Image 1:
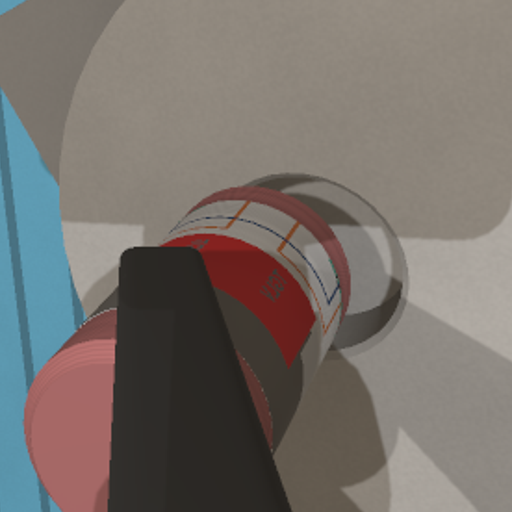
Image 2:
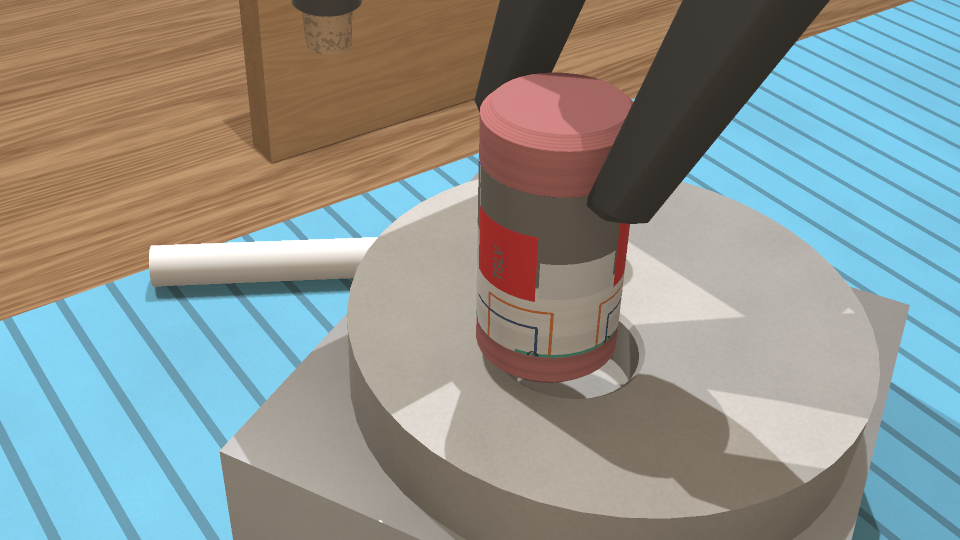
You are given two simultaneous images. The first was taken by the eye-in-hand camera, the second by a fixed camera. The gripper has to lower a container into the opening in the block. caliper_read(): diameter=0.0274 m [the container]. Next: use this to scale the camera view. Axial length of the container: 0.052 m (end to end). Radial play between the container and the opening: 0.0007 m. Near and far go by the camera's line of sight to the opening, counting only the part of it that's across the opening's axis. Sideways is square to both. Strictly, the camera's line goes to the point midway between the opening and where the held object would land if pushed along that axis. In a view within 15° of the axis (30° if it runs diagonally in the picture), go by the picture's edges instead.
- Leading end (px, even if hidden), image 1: [262, 268]
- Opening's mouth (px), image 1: [304, 268]
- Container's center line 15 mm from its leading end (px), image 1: [231, 312]
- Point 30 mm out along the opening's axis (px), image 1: [242, 378]
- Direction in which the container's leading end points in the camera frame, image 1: [0.39, -0.26, 0.88]
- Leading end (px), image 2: [545, 343]
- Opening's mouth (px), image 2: [567, 343]
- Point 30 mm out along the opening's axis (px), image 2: [584, 222]
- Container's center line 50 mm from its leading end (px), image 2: [560, 113]
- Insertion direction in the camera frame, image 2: [-0.05, 0.78, 0.62]
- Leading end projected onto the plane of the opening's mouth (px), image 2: [544, 352]
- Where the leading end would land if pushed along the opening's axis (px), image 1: [267, 260]
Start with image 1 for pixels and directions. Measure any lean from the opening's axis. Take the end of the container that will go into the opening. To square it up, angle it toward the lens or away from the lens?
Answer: Toward the lens
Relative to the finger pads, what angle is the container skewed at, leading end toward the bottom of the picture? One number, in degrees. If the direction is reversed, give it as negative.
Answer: 3
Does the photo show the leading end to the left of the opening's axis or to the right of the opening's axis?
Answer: Left
